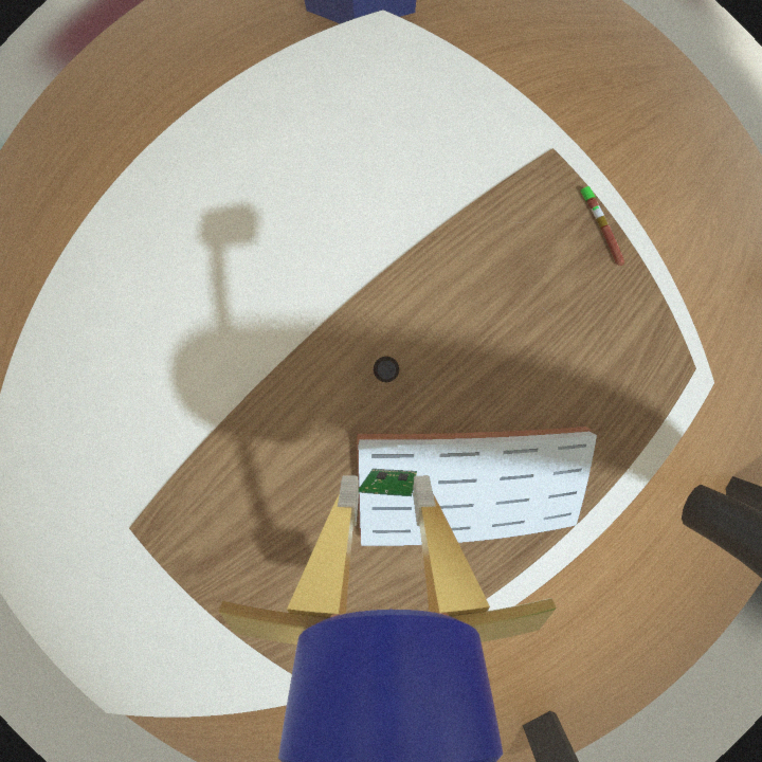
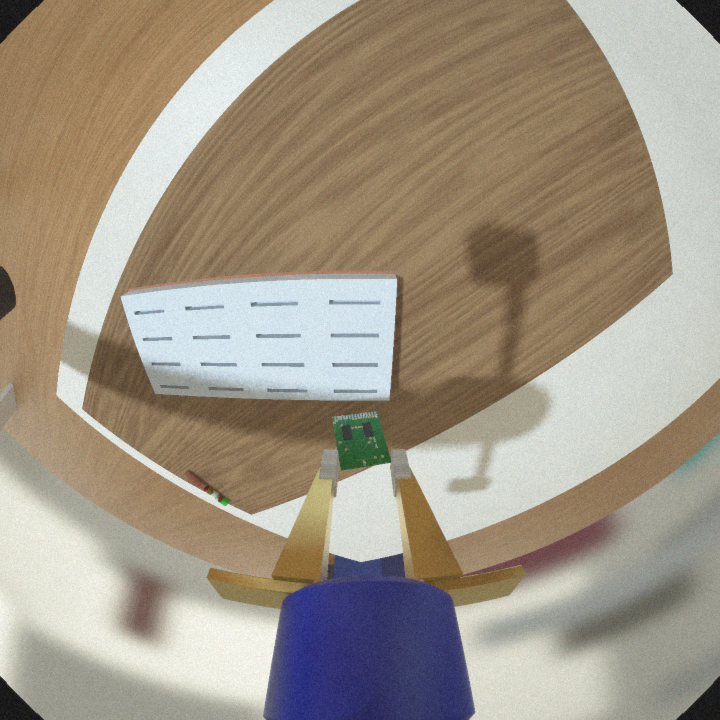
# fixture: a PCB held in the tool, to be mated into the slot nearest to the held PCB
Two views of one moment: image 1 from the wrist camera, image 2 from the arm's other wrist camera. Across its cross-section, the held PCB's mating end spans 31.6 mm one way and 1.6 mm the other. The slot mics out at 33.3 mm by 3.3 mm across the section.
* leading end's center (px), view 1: (394, 470)
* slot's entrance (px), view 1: (392, 456)
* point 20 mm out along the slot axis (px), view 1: (393, 466)
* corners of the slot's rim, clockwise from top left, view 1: (371, 454), (414, 454), (414, 457), (371, 458)
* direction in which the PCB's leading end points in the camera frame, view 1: [0.18, -0.04, 0.98]
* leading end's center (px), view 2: (354, 414)
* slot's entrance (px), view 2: (355, 391)
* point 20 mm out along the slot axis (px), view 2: (355, 408)
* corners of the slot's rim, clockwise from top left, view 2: (333, 389), (377, 389), (376, 393), (334, 392)
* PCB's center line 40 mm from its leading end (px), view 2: (365, 462)
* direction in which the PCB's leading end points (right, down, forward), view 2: [-0.18, -0.61, 0.77]
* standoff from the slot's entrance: 26.8 mm
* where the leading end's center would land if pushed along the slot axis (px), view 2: (355, 391)
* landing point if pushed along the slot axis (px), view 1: (393, 456)

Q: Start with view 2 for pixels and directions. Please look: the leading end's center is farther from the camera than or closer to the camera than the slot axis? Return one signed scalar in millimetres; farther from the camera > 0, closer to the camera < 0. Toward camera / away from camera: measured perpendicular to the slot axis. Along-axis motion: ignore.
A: -0.3

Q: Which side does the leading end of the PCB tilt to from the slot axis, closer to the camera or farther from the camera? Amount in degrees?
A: closer, 6°

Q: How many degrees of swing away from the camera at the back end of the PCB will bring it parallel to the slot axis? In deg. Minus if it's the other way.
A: -6
